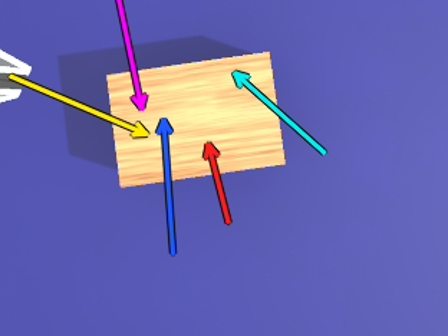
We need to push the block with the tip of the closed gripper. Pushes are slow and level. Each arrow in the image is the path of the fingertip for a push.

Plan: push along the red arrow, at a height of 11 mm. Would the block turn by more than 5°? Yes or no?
No
